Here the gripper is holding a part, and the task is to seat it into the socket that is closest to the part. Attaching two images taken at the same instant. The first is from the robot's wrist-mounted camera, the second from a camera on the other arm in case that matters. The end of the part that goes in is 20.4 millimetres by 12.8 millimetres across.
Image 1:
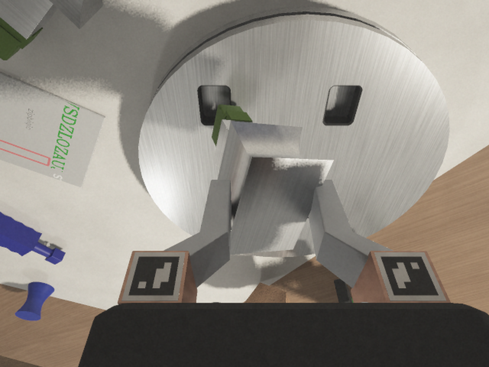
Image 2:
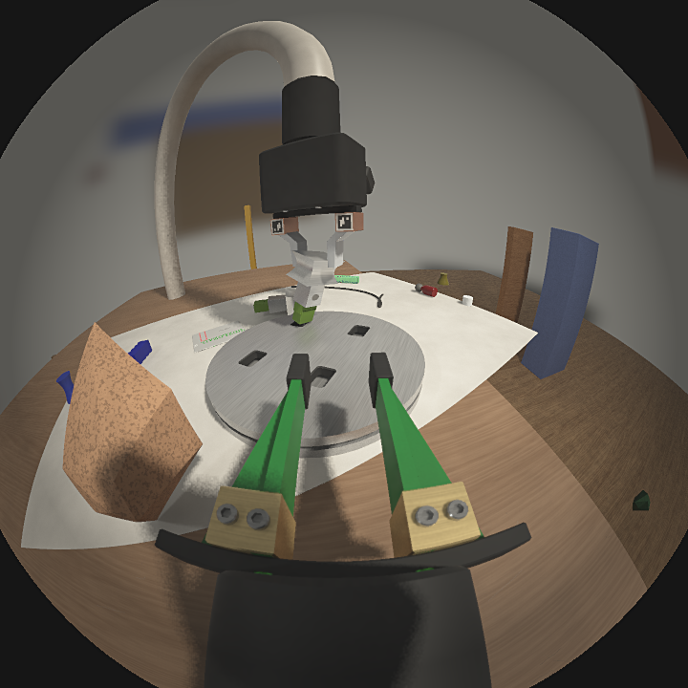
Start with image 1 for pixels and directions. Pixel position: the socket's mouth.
(215, 106)
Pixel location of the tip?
(225, 121)
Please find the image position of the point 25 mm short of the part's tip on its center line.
(238, 145)
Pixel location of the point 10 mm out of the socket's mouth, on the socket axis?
(213, 116)
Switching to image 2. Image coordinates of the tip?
(302, 320)
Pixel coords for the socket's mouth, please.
(301, 321)
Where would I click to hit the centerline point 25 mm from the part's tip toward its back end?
(307, 299)
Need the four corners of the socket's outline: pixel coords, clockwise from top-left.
(290, 324), (301, 317), (312, 318), (302, 326)
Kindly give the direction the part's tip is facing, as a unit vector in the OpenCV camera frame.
[-0.29, 0.82, 0.49]
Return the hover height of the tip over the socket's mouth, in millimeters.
5.3
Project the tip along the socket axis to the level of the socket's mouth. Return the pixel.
(302, 324)
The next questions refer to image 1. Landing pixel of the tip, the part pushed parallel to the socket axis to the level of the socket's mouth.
(225, 116)
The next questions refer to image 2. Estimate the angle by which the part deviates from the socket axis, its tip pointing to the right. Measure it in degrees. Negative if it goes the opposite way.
-18
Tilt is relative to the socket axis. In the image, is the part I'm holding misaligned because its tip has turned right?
No
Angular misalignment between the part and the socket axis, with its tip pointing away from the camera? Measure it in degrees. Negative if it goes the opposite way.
+5
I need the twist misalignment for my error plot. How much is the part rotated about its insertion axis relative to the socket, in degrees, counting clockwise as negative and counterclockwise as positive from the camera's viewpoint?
-15°
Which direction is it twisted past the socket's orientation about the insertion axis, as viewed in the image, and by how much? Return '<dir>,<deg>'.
clockwise,15
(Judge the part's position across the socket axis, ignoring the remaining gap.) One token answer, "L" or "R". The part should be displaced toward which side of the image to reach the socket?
L
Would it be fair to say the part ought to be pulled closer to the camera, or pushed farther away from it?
pushed
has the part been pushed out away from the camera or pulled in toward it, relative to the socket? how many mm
pulled in toward the camera, 8.4 mm
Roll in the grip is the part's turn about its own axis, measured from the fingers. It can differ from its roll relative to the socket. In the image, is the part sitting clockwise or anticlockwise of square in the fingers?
clockwise
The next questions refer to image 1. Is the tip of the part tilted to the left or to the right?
The tip is tilted to the left.
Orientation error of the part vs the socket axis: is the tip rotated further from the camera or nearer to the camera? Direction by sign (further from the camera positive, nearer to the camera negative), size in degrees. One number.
+9
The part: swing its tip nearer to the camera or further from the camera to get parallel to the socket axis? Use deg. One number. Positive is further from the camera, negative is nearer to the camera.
-9
